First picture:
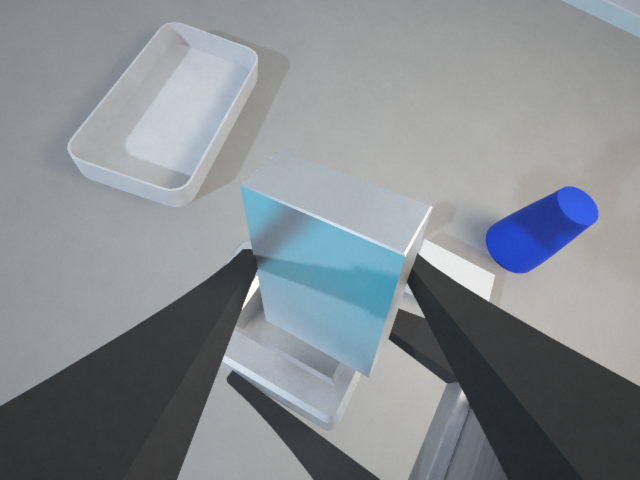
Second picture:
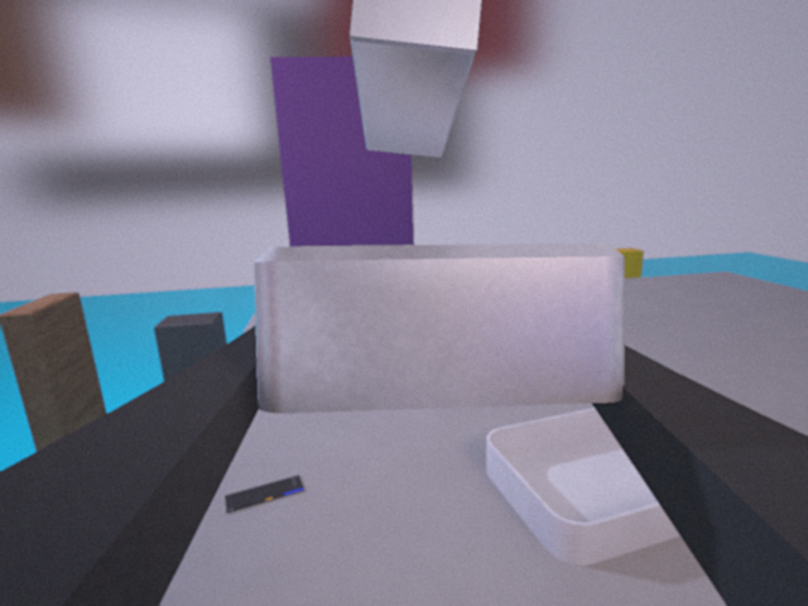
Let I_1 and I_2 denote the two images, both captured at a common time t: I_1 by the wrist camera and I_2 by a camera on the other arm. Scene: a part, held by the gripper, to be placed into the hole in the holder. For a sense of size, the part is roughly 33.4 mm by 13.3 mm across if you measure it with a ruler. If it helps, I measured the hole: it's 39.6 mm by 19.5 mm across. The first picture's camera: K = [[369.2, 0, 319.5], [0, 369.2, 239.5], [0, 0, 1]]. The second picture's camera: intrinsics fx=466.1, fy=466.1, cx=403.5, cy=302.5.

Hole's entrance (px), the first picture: x=294, y=323
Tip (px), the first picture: x=326, y=329
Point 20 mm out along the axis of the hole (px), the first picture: x=290, y=299
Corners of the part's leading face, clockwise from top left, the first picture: x=290, y=288, x=388, y=338, x=368, y=378, x=266, y=320
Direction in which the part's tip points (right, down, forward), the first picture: [-0.01, 0.66, 0.75]
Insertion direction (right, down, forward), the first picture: [-0.01, 0.56, 0.83]
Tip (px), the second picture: x=407, y=113
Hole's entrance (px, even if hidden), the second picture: x=420, y=258
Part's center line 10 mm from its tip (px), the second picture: x=414, y=43
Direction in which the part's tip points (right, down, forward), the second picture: [-0.09, 1.00, -0.02]
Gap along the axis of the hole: 19.4 mm
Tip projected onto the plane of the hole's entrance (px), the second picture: x=409, y=252
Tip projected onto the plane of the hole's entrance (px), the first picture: x=325, y=349
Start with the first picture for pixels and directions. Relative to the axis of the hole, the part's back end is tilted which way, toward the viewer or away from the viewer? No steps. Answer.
Away
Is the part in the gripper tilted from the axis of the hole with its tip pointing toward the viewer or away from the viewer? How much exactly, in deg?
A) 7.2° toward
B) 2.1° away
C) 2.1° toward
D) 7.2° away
A
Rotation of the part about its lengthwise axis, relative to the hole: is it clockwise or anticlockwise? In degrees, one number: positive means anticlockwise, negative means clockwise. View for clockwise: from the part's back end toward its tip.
-2.1
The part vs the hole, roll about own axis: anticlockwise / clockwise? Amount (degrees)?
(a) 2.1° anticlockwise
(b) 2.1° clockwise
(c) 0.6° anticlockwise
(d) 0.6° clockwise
b
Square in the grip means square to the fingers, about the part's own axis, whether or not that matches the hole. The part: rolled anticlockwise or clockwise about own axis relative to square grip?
Clockwise
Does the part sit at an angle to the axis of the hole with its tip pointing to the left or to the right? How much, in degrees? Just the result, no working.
1.0° left
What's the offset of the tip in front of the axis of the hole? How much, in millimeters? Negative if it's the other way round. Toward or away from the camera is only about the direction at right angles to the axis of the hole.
9.8
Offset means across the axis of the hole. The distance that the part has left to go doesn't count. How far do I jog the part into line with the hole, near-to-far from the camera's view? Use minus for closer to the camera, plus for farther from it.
+9.8 mm
